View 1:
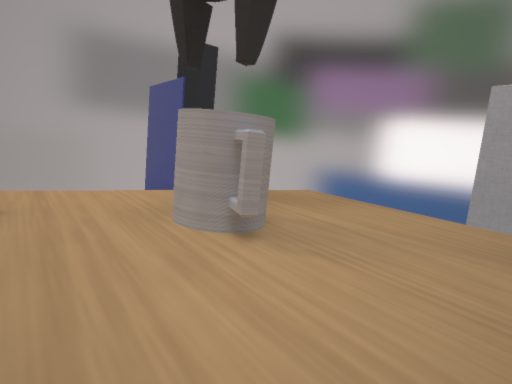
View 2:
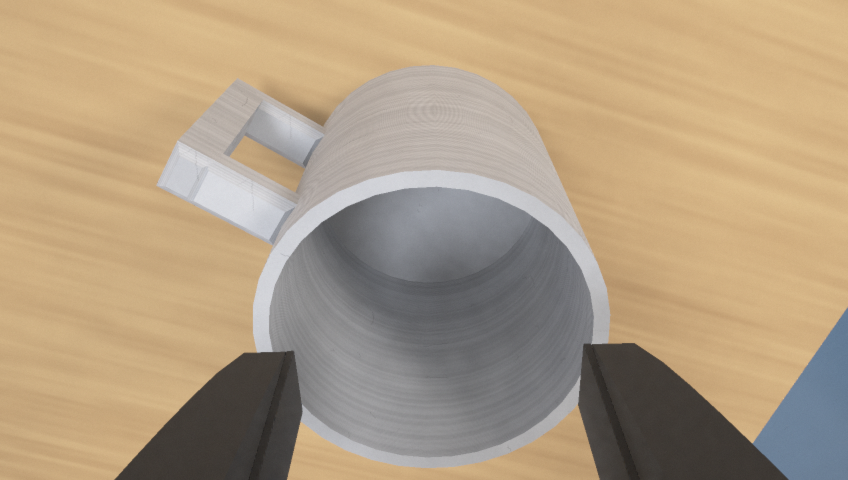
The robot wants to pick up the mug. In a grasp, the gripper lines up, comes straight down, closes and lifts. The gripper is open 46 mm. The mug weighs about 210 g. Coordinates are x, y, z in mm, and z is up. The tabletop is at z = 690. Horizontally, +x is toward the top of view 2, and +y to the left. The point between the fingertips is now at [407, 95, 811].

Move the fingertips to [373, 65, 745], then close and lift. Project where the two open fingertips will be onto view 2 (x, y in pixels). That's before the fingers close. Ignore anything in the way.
[462, 327] and [633, 323]

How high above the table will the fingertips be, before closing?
55 mm

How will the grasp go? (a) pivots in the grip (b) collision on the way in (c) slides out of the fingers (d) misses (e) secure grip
e

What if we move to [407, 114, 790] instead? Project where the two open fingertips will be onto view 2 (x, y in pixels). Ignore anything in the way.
[221, 309] and [462, 303]

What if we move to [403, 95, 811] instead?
[301, 401] and [577, 395]

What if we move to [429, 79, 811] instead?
[397, 263] and [706, 255]
